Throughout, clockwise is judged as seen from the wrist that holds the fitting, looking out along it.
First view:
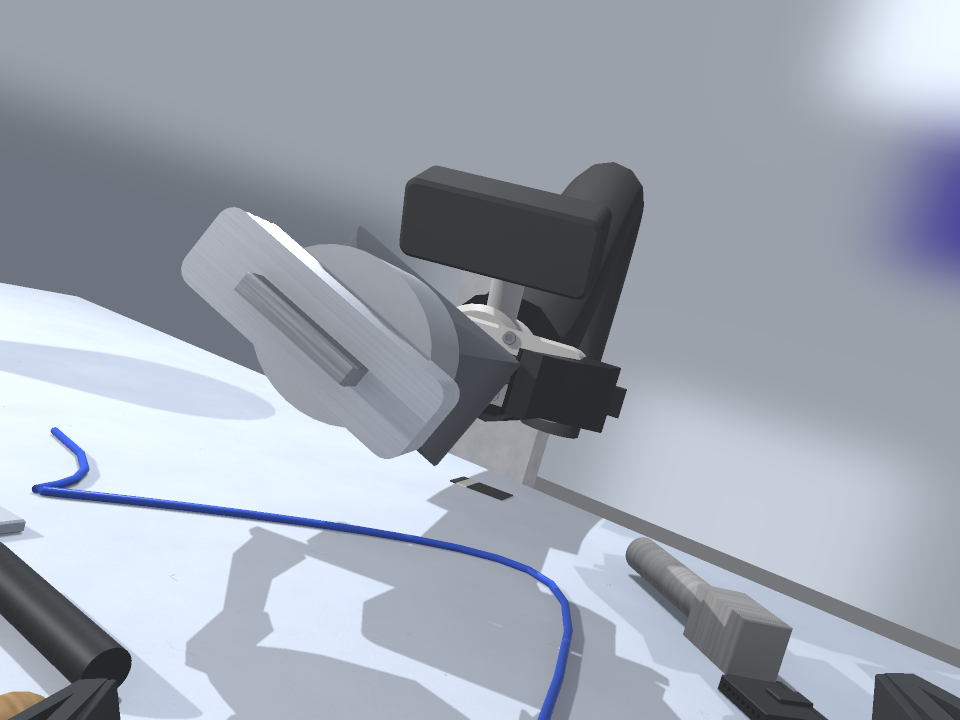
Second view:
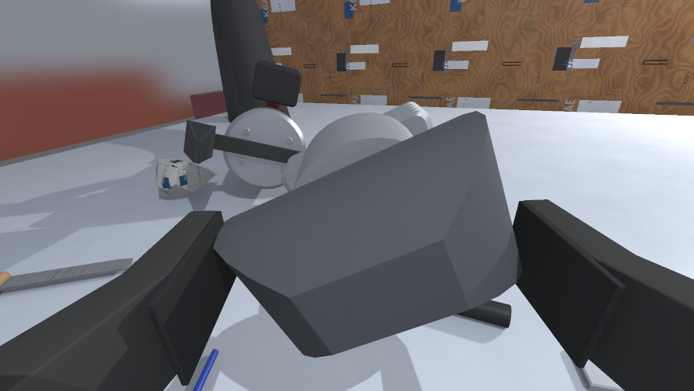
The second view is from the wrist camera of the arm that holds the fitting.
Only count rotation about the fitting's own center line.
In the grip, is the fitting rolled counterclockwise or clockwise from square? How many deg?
counterclockwise, 24°
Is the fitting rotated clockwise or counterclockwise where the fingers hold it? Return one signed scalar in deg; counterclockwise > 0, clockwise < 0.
24
